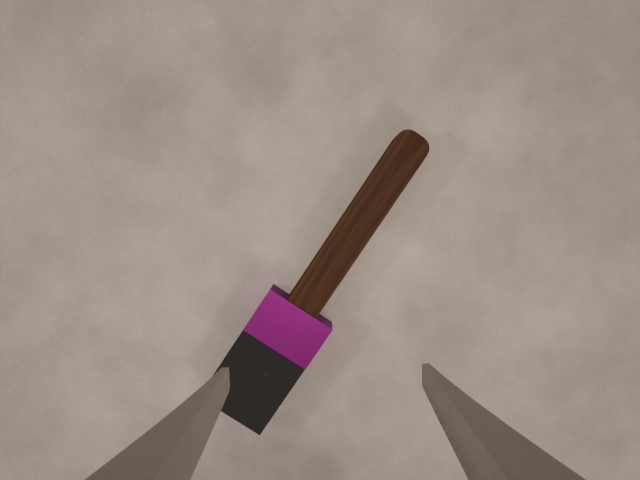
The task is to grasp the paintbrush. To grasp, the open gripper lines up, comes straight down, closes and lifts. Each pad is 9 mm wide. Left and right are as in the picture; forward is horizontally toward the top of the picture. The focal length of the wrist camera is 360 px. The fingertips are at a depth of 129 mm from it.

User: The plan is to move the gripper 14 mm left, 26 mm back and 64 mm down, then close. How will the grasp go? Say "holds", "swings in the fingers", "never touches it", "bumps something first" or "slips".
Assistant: bumps something first
